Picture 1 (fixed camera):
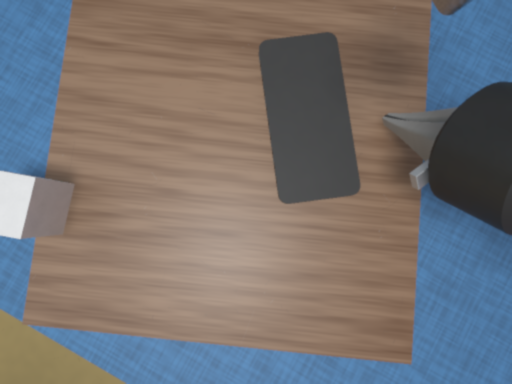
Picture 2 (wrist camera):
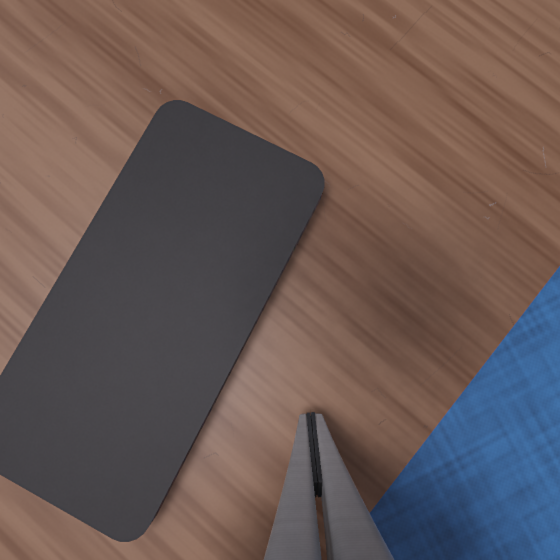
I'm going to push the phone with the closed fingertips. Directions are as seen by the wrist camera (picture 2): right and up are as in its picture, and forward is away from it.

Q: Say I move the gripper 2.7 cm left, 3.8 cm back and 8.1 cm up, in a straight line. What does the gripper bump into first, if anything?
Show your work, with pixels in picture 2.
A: Path of the gripper's tip: (310, 419) to (214, 147)
Height above the table: 0.4 cm to 5.2 cm
Nothing is in the way.
Answer: Nothing

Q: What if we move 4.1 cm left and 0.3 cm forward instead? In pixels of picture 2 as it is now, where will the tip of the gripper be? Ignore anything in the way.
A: (192, 417)

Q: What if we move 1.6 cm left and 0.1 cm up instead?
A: (265, 417)

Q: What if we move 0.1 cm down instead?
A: (310, 421)

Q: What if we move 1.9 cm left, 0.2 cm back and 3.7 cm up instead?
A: (256, 311)
